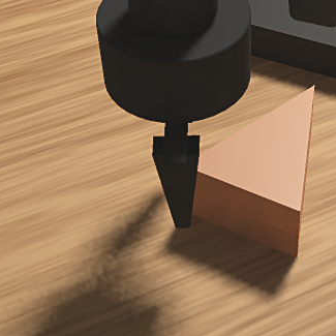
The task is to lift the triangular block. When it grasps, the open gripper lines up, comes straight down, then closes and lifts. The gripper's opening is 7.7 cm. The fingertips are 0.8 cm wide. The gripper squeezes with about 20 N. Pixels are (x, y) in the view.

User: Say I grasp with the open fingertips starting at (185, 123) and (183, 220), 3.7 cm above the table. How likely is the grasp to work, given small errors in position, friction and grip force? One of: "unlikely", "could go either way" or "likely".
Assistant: could go either way
